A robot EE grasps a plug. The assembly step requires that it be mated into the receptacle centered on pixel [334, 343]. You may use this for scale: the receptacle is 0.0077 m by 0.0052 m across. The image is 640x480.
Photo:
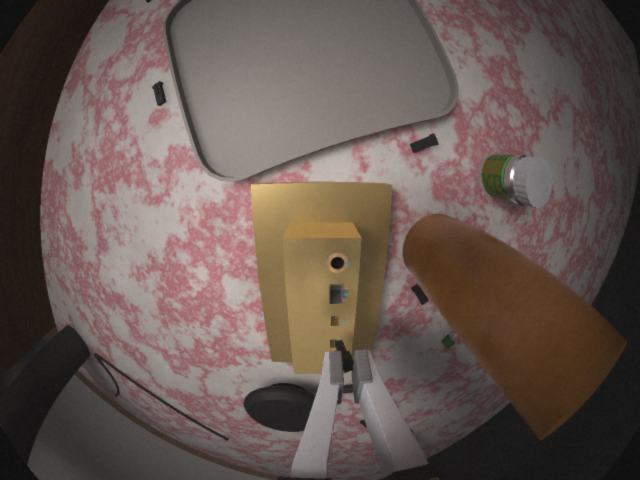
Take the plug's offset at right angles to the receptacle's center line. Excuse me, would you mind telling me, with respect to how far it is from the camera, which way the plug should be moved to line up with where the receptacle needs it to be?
Farther from the camera
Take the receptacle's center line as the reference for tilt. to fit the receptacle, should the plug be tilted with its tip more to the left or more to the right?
right
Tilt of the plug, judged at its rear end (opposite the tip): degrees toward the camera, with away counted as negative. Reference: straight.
10.8°
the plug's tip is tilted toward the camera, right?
no
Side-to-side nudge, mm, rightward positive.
-3 mm
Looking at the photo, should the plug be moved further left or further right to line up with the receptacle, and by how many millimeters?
Further left, 3 mm
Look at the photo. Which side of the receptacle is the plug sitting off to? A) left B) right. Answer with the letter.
B
